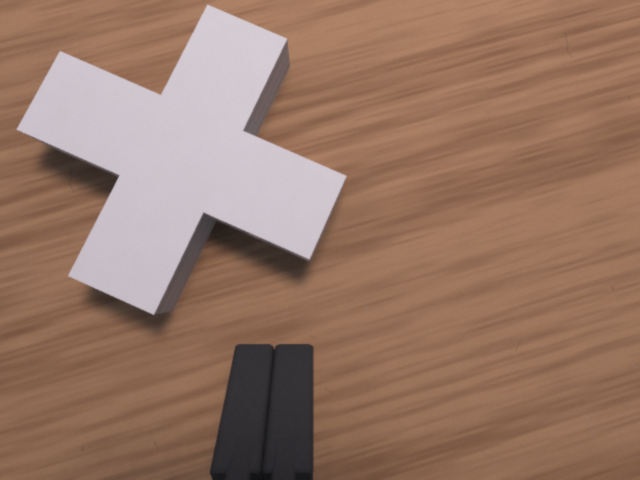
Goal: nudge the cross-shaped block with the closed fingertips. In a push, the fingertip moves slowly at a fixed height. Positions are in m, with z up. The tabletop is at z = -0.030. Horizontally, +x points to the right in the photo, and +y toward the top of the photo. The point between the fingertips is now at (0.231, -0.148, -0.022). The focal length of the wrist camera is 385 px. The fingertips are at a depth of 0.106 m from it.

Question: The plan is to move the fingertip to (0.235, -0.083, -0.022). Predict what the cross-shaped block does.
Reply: It slides, and turns counterclockwise by about 40° (seen from above).

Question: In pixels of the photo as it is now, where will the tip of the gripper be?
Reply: (291, 132)

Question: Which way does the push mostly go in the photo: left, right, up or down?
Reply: up

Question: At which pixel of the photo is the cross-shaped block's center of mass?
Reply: (189, 160)

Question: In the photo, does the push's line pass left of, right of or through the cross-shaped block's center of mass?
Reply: Right of it

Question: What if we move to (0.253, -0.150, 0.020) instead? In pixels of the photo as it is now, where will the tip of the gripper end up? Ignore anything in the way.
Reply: (380, 421)
